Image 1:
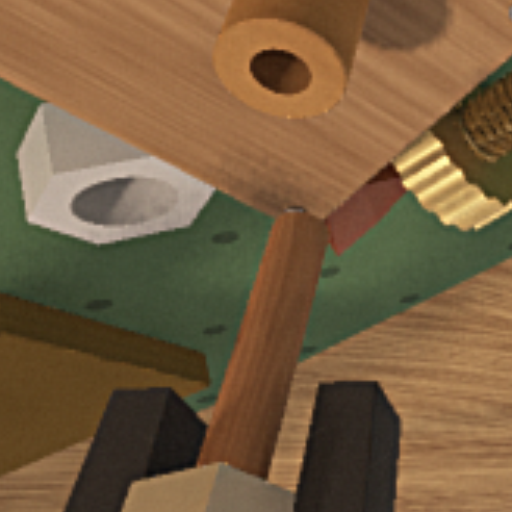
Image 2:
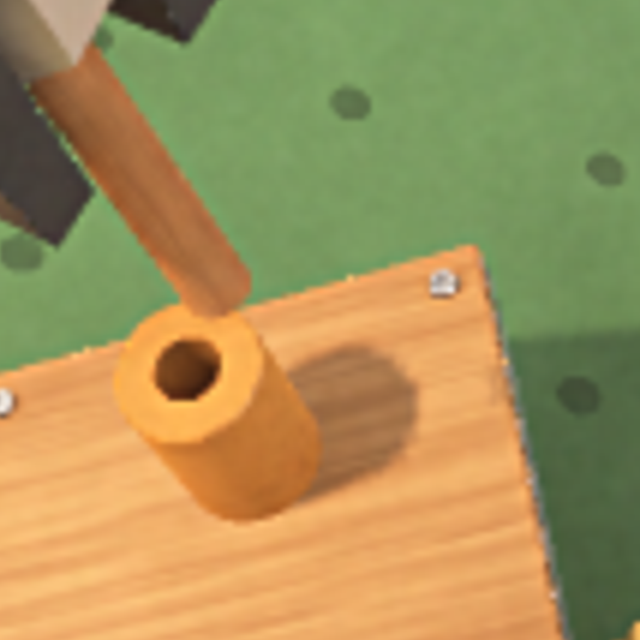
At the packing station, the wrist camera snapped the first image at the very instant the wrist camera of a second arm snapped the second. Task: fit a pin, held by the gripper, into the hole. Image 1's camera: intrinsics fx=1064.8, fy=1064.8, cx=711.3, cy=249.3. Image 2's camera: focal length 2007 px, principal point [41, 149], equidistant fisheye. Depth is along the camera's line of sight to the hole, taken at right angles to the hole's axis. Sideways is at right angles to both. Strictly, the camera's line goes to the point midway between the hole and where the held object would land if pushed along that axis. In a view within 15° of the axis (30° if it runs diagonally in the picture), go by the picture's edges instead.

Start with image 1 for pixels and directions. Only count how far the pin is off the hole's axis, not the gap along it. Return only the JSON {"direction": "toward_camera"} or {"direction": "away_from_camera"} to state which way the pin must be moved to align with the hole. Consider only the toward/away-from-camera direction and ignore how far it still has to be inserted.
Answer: {"direction": "toward_camera"}
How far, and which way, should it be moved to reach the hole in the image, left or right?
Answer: 8.7 mm left
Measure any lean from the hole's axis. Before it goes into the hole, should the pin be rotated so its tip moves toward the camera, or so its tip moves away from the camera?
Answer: It should be rotated so its tip moves toward the camera.
